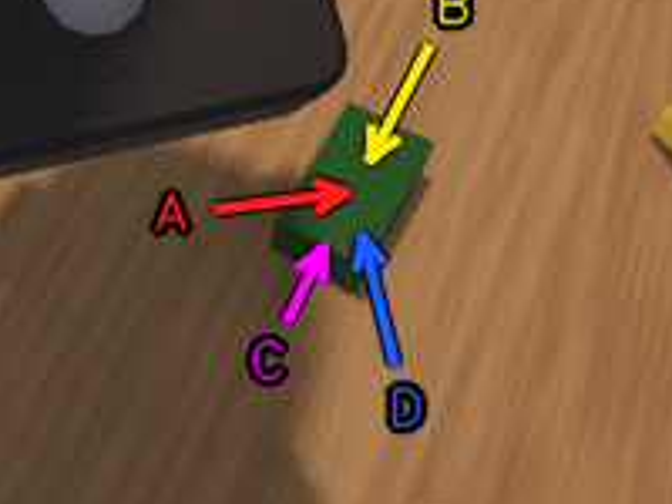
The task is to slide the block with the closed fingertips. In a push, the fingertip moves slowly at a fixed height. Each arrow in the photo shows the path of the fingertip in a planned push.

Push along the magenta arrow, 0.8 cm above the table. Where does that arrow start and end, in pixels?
From (287, 319) to (323, 248)

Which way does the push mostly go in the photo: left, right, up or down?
up

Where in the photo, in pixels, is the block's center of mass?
(352, 195)

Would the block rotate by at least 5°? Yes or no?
No
